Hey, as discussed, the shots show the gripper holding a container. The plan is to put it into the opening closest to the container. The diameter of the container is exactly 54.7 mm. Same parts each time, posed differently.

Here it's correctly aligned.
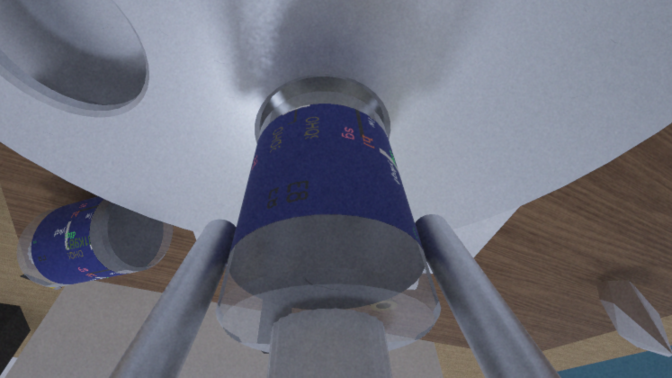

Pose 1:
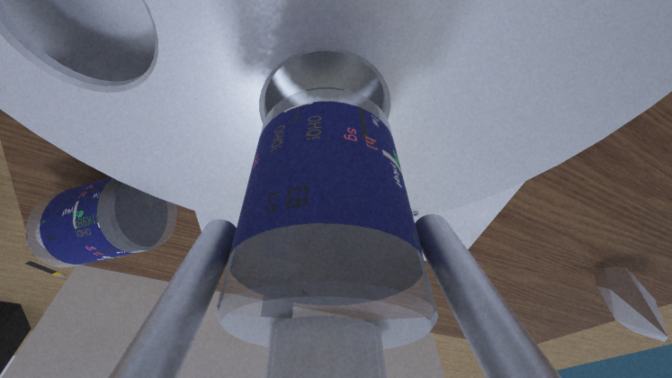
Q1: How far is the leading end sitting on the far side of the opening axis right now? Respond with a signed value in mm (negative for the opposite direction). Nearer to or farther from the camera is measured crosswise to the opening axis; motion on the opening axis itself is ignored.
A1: 3.2
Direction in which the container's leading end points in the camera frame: [0.02, -0.70, 0.71]

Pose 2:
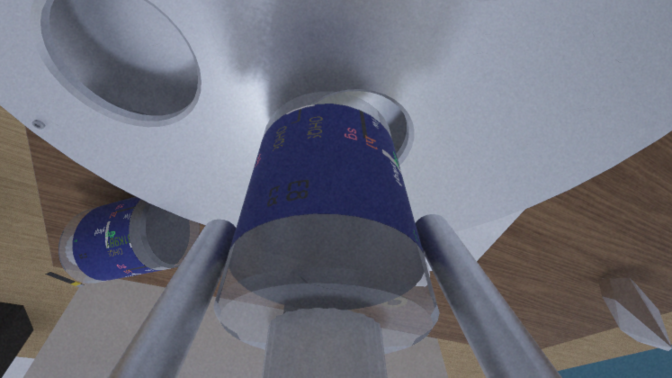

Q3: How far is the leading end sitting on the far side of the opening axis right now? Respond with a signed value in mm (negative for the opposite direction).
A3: -11.7
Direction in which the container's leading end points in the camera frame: [0.03, -0.65, 0.76]

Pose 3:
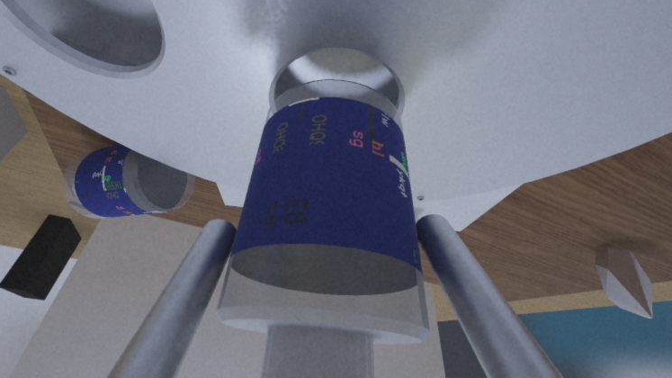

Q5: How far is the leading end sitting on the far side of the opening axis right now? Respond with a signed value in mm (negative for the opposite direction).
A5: -2.7
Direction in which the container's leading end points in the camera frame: [0.08, -0.80, 0.60]

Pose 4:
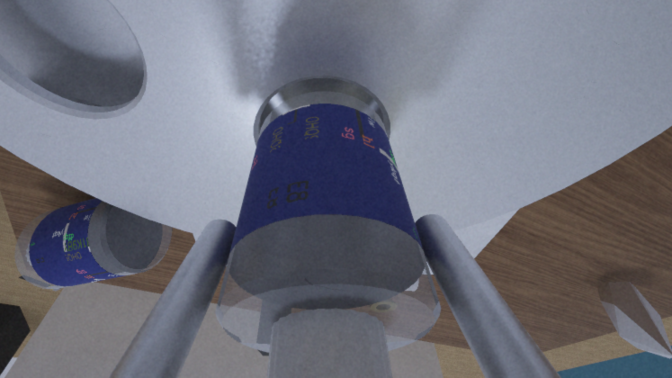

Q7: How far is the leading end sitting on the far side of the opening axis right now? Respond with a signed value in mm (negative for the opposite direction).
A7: 0.0
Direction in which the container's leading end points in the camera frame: [0.00, -0.66, 0.76]

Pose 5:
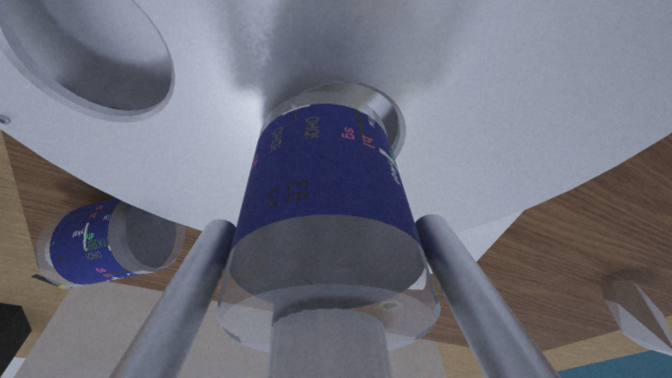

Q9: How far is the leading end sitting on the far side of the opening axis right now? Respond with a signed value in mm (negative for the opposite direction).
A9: -4.4
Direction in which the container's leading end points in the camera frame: [0.00, -0.66, 0.76]

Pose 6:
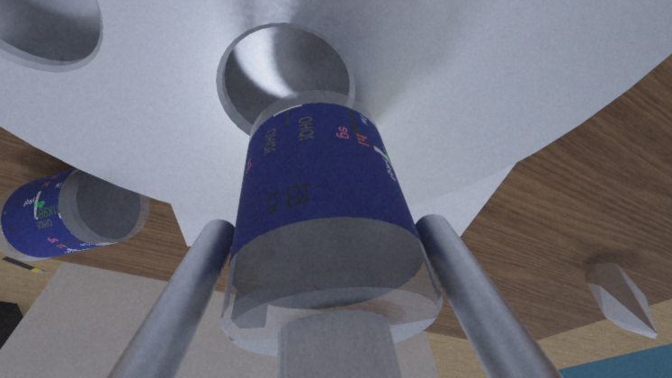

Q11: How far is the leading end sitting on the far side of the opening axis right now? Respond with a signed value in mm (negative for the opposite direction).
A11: 13.2
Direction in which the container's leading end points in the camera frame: [-0.08, -0.67, 0.74]

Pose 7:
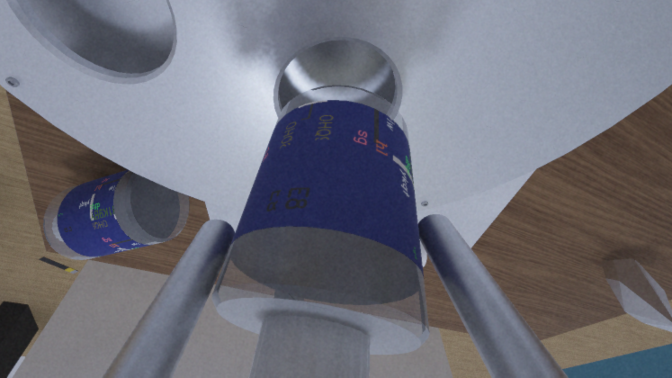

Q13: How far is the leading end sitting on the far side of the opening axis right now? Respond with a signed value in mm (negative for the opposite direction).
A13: 3.8
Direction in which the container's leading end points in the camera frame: [0.15, -0.72, 0.67]
